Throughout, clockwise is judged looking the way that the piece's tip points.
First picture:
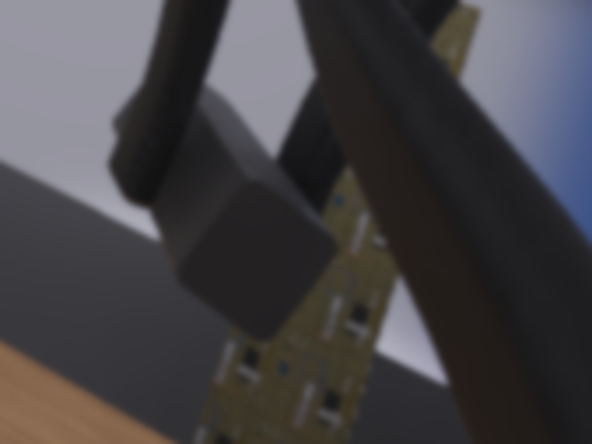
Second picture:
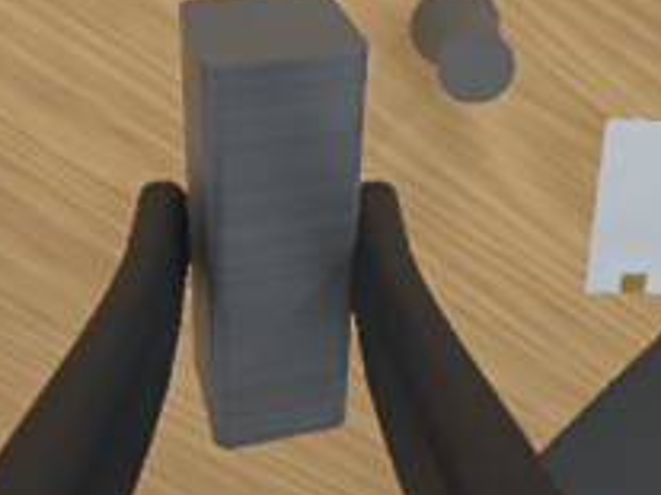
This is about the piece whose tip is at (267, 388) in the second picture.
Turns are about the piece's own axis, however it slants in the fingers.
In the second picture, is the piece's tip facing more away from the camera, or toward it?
away
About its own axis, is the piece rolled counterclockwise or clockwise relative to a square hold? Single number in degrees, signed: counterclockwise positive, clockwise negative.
14.2
